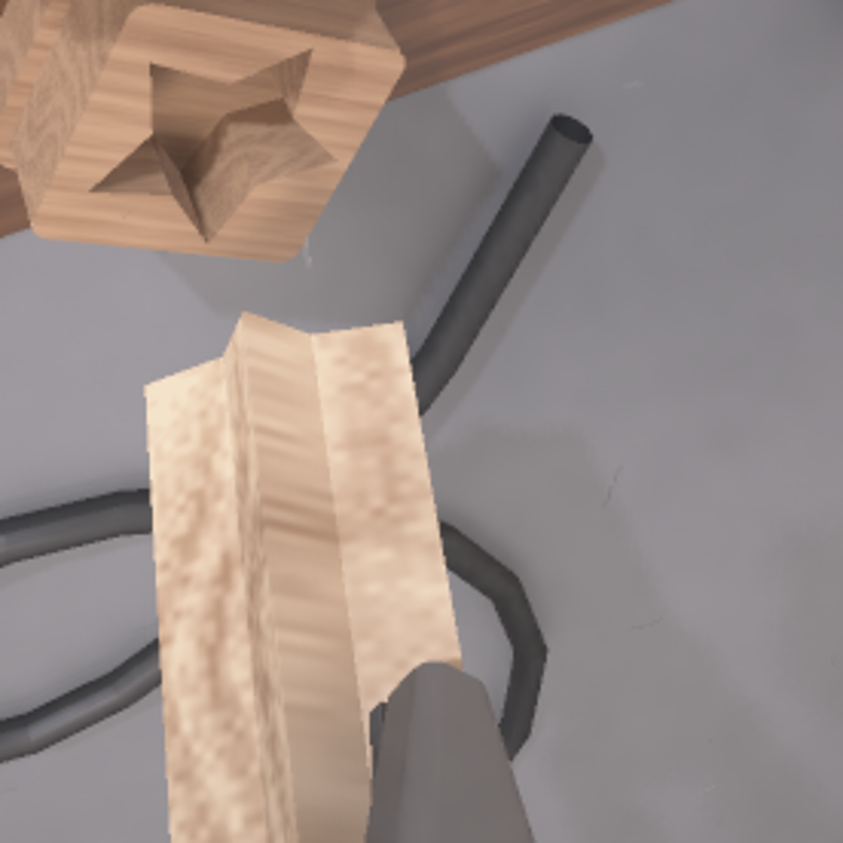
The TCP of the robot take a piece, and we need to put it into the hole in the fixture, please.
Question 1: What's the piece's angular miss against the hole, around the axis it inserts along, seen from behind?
9 degrees clockwise

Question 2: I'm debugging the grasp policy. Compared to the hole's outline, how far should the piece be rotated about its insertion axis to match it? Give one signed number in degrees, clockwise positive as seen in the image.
-9°

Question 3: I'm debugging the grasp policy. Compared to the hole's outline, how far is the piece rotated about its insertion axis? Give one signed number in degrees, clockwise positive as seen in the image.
9°

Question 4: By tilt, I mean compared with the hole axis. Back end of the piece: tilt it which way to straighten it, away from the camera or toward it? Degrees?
Toward the camera, 9°

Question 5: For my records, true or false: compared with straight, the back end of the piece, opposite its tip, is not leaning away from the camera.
False

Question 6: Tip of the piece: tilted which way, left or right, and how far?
14° to the right

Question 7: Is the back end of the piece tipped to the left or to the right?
left

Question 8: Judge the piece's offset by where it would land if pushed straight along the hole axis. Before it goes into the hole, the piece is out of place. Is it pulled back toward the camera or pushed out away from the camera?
Pushed out
